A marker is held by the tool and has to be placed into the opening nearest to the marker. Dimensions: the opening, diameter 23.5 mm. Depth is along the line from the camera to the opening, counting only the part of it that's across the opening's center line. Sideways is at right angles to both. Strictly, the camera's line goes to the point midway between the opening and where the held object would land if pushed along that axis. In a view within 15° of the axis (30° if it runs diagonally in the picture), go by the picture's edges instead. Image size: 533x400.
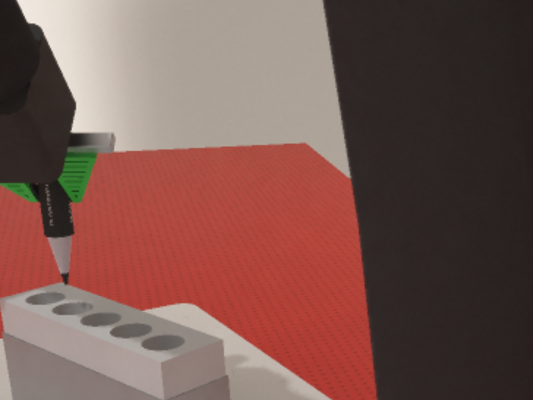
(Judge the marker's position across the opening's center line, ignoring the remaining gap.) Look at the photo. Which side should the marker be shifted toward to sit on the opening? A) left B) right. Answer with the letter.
B

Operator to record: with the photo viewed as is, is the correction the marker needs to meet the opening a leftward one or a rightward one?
Rightward
